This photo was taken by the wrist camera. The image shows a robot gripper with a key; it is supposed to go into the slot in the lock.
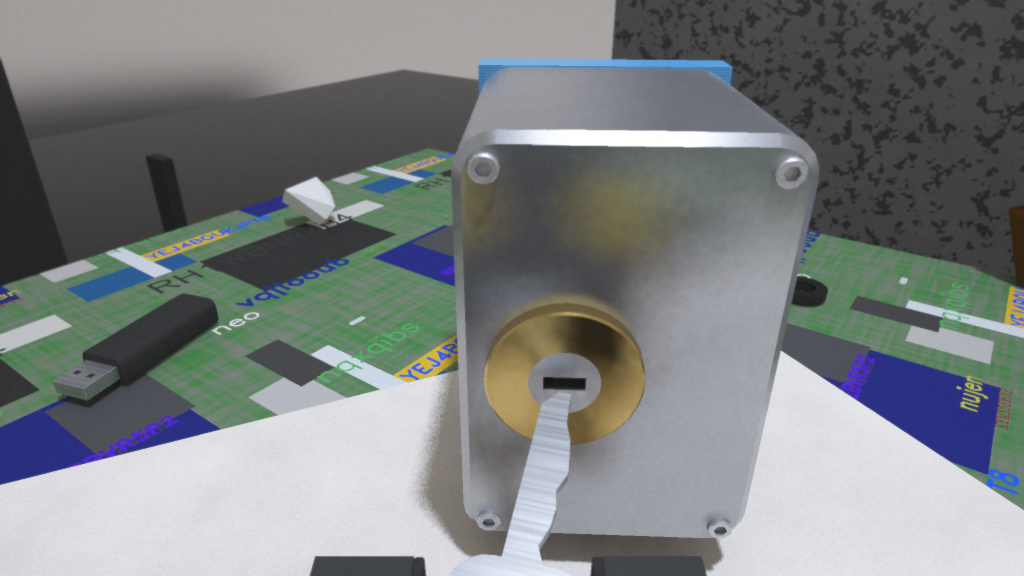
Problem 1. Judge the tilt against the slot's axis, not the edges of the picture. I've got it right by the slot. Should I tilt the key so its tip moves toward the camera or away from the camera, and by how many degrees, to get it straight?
Tip away from the camera, 16°

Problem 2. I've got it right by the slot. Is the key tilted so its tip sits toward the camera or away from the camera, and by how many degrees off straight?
Tip toward the camera, 16°

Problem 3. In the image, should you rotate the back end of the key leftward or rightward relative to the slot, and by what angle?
Rightward, 13°

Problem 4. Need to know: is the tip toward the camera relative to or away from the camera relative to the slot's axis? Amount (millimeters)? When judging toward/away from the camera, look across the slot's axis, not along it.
0.1 mm away
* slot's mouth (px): (564, 383)
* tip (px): (565, 397)
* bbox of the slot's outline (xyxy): [542, 376, 586, 390]
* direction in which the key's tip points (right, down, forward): [0.24, -0.68, 0.70]
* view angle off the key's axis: 53°
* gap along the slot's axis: 3.8 mm
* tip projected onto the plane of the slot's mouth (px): (564, 384)
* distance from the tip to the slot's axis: 0.1 mm
